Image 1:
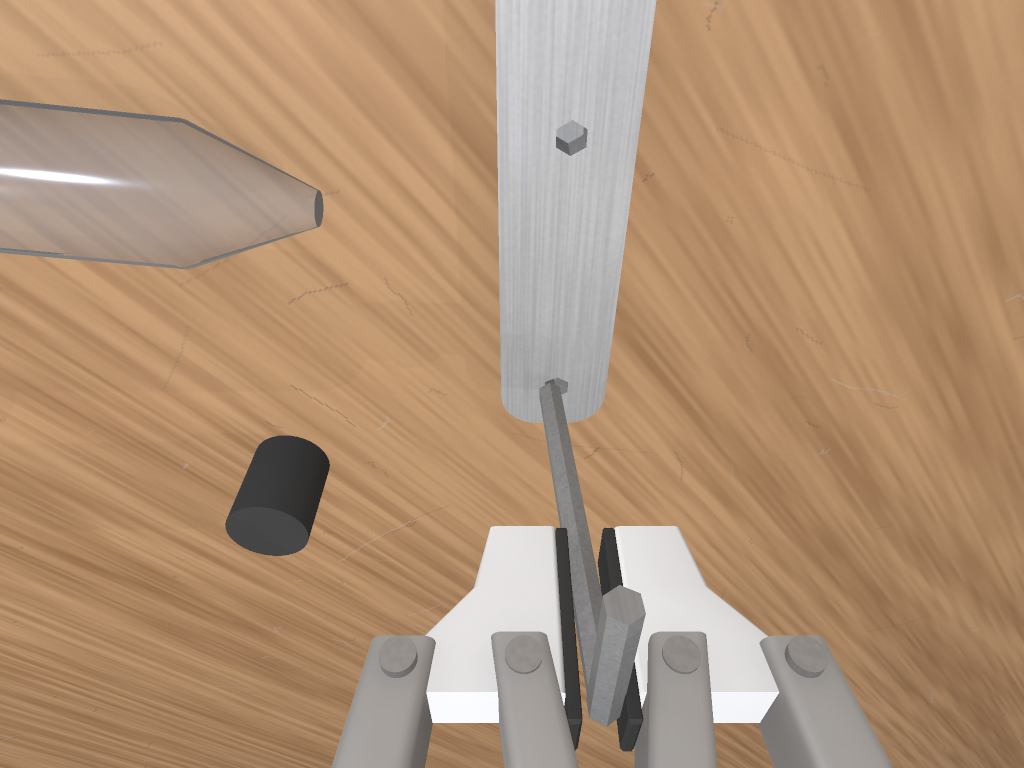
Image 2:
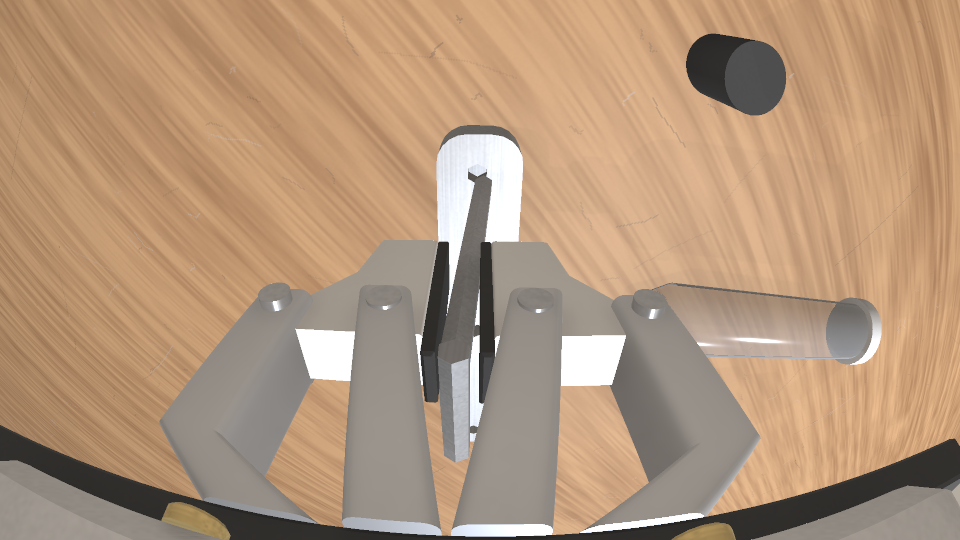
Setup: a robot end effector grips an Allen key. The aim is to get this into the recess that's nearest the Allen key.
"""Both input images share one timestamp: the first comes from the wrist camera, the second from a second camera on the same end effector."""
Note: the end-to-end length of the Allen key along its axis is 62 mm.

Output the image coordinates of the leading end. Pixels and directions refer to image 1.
(549, 391)
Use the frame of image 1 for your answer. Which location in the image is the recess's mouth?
(556, 387)
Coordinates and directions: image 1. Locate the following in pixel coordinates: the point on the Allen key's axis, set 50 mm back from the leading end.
(591, 625)
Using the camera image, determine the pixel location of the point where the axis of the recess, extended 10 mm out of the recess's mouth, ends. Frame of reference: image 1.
(559, 421)
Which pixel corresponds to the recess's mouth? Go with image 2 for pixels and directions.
(477, 173)
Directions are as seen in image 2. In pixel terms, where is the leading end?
(483, 183)
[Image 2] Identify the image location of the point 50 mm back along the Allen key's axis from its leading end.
(461, 315)
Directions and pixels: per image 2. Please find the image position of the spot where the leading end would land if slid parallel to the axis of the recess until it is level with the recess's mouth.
(483, 179)
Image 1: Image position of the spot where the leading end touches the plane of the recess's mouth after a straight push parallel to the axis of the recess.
(548, 381)
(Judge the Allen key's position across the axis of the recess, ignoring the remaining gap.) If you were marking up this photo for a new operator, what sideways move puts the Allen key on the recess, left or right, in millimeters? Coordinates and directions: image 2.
Left, 1.6 mm
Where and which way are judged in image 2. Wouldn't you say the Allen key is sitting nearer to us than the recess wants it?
No
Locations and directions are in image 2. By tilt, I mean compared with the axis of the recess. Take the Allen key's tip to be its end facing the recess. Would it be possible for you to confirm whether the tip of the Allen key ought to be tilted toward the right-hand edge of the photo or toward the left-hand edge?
It ought to be tilted toward the left-hand edge.
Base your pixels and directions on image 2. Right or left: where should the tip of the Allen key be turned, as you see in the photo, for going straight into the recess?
left
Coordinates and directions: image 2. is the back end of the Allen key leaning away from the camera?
yes
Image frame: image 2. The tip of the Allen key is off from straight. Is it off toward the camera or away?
toward
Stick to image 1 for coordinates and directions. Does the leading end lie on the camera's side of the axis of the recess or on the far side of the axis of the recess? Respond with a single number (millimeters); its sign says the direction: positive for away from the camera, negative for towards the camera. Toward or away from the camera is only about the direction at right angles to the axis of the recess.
-1.6
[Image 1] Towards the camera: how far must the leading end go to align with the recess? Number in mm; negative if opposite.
-1.6
